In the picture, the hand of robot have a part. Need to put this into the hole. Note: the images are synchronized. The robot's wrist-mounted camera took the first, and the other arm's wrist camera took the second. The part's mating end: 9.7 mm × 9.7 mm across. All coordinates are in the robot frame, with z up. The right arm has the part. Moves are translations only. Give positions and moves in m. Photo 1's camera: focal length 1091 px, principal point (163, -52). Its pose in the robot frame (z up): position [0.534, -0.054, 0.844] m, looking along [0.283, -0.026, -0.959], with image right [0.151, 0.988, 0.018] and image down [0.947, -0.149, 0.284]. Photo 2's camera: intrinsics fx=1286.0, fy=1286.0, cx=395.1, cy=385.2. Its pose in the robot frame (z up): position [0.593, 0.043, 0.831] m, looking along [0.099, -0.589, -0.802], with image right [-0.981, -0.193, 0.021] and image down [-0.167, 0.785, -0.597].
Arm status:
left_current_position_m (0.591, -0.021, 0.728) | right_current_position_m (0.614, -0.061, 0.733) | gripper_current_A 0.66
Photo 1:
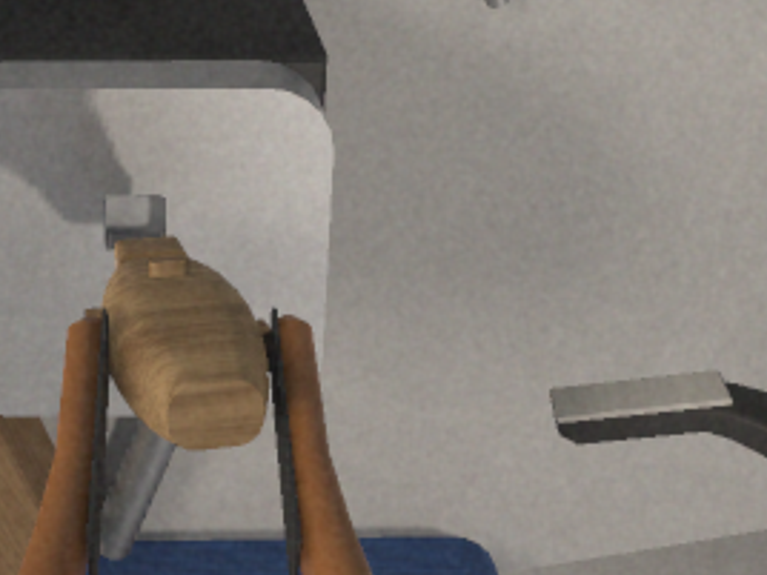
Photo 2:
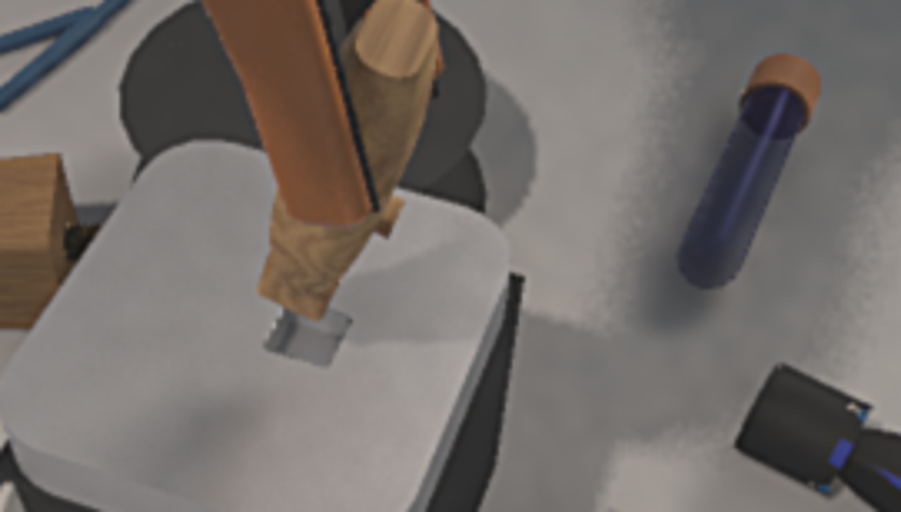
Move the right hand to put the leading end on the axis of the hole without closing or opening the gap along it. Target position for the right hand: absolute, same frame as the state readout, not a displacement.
(0.614, -0.063, 0.733)
